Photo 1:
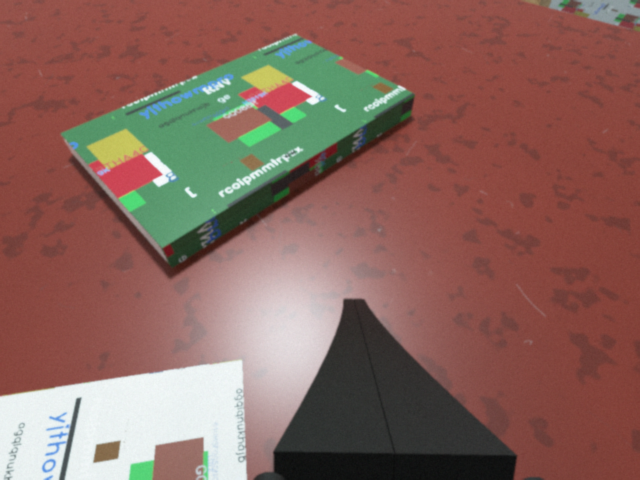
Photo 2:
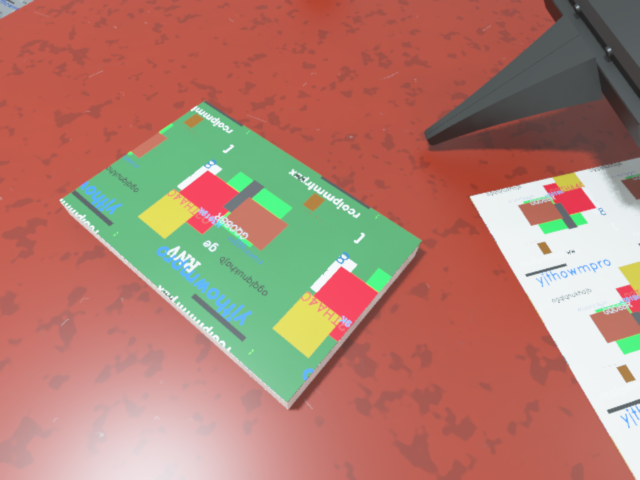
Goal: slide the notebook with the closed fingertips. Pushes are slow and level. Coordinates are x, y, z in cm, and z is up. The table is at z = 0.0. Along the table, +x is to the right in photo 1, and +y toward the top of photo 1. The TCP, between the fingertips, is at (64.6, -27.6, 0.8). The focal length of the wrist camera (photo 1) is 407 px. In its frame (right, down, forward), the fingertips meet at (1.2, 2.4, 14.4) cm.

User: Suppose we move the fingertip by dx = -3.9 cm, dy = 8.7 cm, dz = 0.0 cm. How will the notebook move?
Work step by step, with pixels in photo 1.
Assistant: The push goes from (353, 306) to (264, 150).
In photo 1, it goes mostly up.
The center of mass is at (248, 123).
The push's line passes through the center of mass.
Pushing up, through the center of mass, slides it with almost no turn.
Answer: It slides along with almost no turn.

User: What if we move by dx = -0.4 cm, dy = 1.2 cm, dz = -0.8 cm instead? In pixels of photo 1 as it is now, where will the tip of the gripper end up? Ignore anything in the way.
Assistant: (340, 288)
